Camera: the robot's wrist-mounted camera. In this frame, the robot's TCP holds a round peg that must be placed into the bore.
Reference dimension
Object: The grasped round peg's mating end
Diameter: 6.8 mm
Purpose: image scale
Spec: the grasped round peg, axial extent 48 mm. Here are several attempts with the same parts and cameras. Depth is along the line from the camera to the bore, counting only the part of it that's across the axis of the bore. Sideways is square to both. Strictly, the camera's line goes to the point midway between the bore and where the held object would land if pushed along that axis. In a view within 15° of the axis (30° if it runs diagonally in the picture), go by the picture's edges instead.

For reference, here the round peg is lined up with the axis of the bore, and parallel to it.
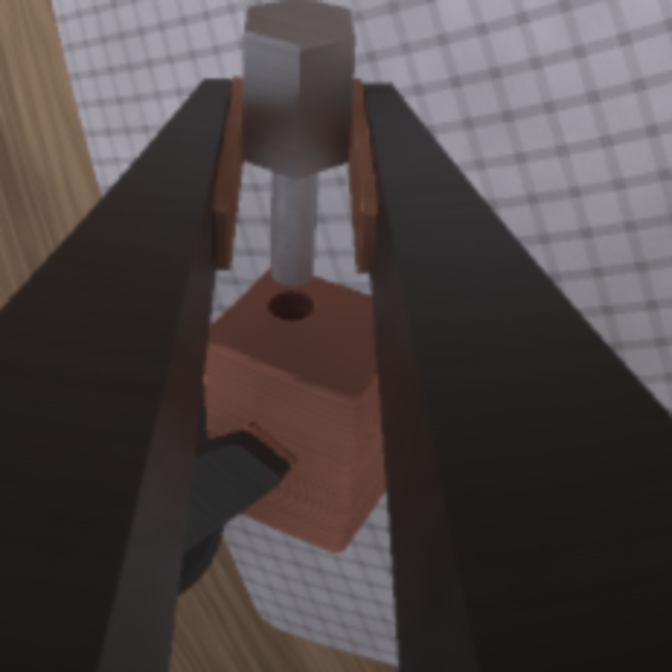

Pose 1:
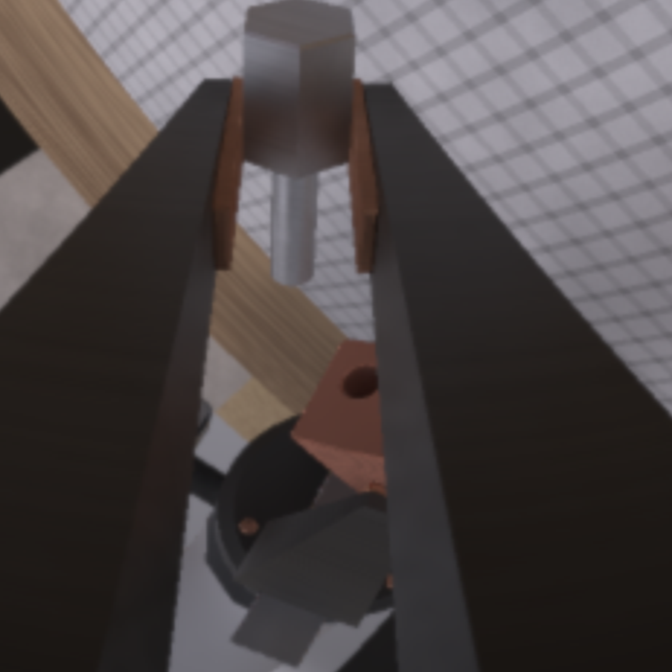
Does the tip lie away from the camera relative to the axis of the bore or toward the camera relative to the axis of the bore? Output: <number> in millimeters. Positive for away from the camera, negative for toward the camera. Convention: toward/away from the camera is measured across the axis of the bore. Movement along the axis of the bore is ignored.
3

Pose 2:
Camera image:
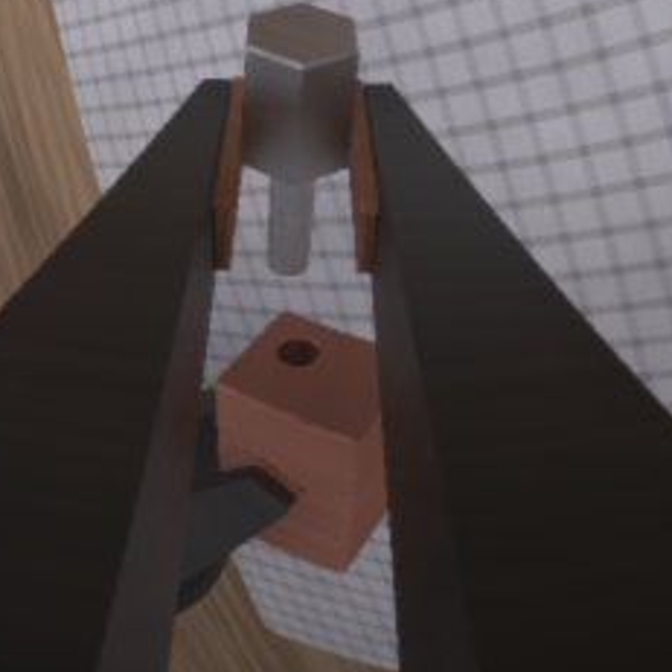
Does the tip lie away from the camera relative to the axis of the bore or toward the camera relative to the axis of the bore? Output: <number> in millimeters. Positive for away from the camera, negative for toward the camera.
0
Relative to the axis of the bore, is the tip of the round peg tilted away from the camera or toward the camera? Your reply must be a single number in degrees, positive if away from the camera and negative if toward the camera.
6

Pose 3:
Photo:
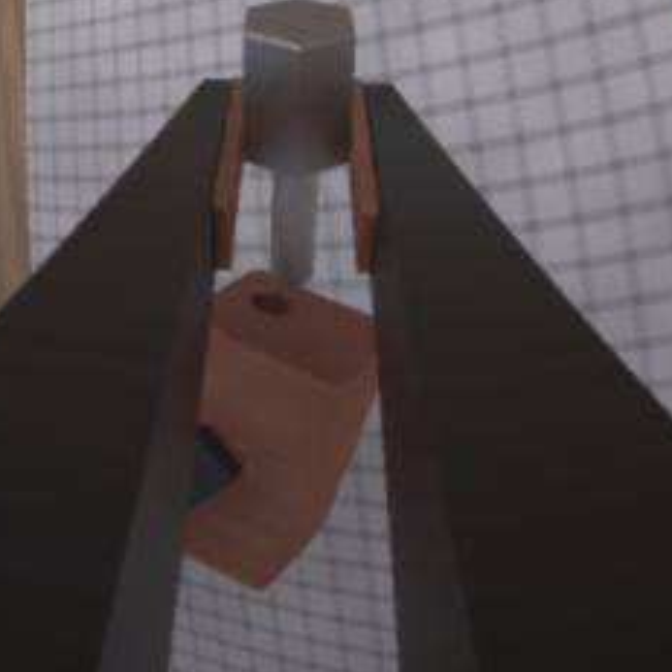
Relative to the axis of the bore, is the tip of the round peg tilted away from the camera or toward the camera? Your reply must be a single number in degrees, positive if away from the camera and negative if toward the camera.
14

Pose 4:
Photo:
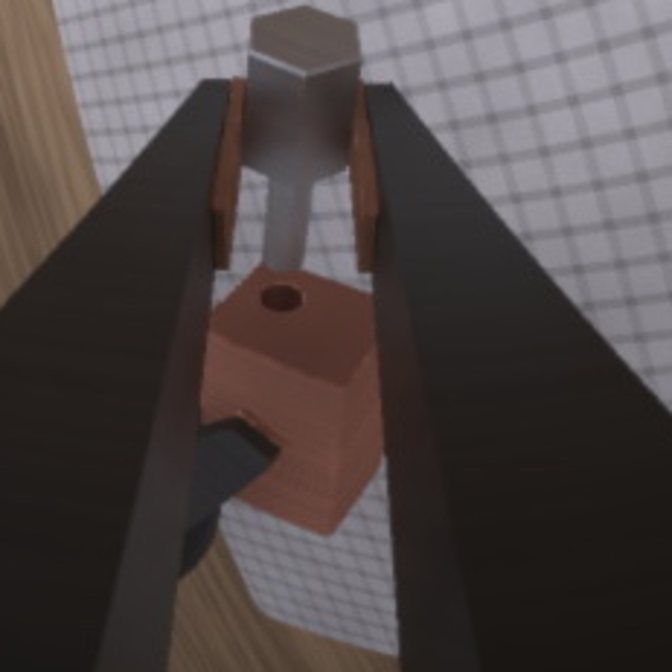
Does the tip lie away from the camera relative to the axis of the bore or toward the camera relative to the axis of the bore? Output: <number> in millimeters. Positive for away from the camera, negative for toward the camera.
-2
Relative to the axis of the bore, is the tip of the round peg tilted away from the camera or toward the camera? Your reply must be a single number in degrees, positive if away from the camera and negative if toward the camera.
9

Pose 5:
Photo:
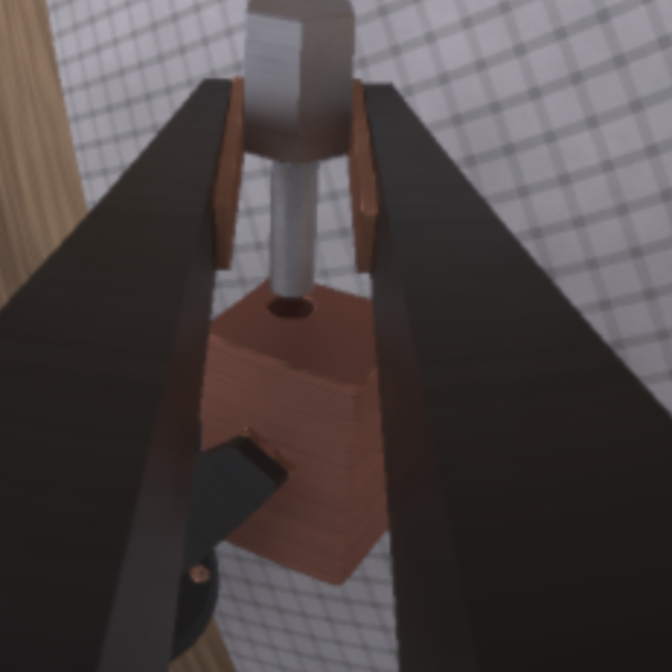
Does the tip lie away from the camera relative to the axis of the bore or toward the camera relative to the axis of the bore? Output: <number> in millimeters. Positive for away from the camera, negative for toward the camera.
-5
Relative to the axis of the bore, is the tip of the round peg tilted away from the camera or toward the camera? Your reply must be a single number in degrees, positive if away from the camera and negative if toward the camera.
0

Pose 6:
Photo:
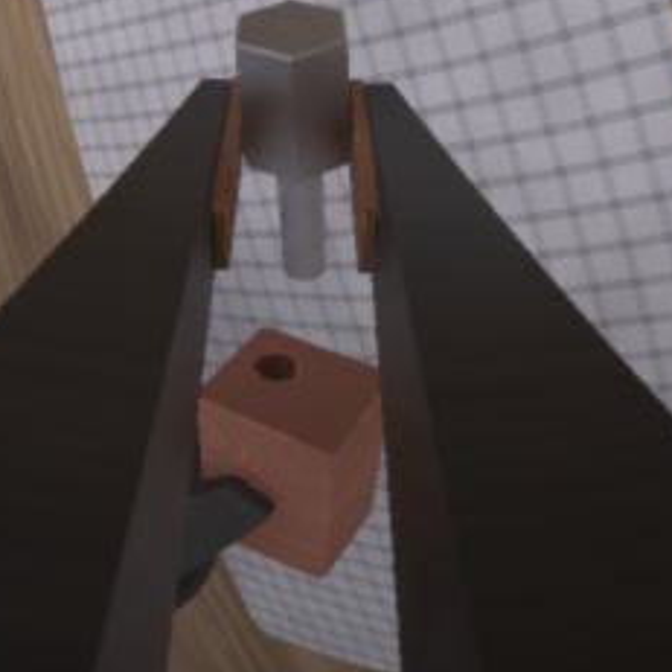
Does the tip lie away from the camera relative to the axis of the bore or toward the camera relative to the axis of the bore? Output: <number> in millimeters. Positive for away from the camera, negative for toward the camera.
-3
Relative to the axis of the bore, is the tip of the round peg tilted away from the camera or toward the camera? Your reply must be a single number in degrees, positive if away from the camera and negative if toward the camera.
3

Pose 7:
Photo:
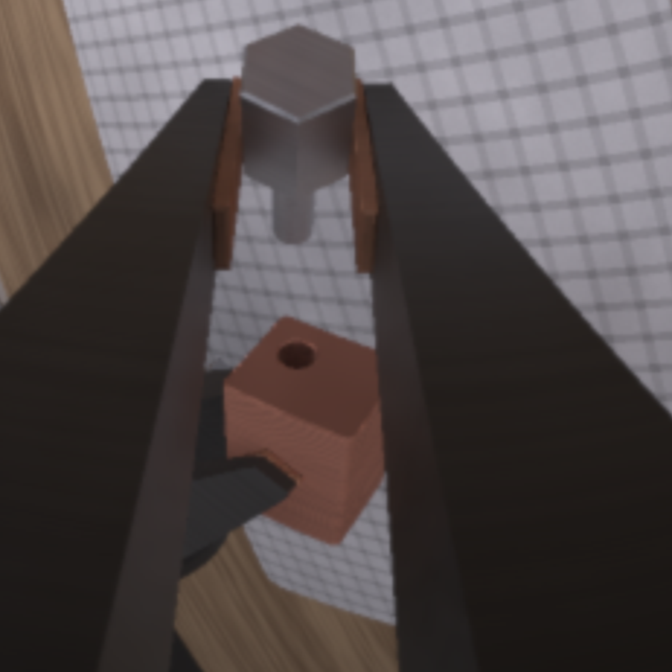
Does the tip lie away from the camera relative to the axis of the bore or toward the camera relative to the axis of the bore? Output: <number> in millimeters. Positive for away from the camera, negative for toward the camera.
0
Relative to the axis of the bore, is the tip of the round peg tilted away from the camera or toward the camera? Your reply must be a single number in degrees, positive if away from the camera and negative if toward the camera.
19
